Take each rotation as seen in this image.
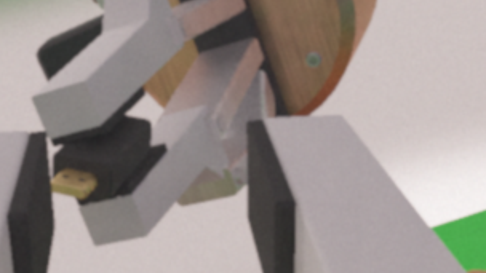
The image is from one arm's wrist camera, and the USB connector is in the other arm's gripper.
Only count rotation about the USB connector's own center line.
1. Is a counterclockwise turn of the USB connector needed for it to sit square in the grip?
Yes
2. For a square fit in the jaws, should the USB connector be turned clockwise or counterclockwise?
Counterclockwise
